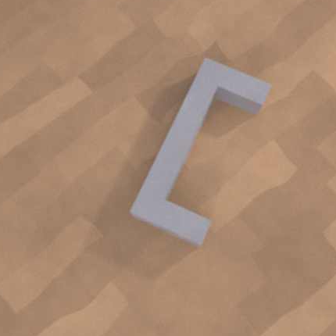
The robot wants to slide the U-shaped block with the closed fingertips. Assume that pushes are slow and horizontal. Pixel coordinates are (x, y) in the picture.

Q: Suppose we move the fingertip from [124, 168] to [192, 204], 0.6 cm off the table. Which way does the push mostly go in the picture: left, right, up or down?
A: right

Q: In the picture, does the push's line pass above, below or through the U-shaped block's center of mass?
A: Below it

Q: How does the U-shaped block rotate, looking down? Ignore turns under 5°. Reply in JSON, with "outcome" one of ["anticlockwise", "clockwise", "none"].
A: {"outcome": "anticlockwise"}
